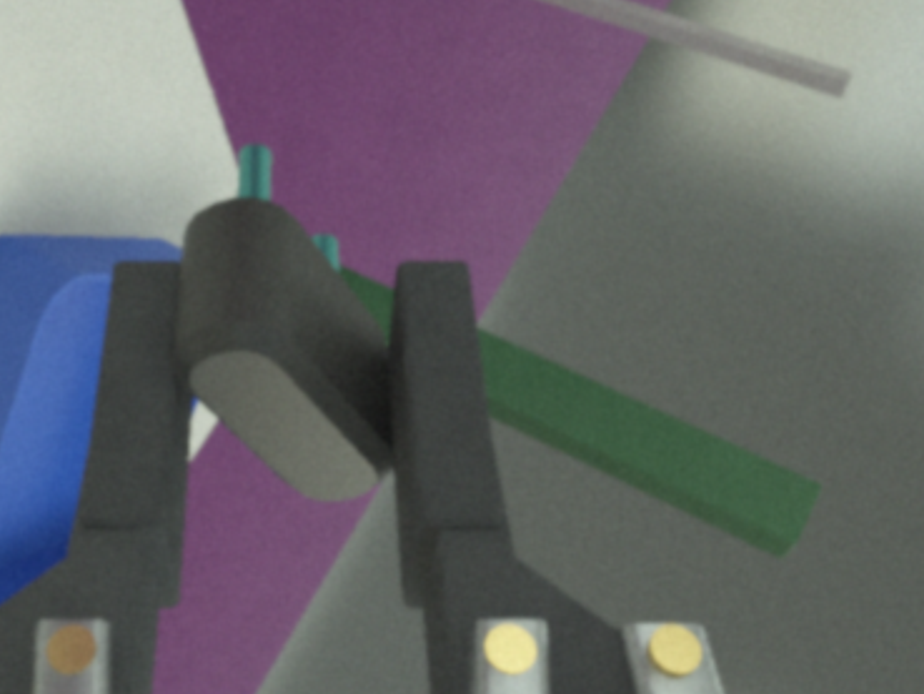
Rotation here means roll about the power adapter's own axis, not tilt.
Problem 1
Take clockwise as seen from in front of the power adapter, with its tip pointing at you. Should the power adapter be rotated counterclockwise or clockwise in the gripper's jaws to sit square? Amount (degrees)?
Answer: counterclockwise, 30°
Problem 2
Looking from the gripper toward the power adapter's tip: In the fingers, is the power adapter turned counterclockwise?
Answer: yes
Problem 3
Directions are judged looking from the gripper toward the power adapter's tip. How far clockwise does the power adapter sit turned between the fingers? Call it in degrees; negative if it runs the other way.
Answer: -30
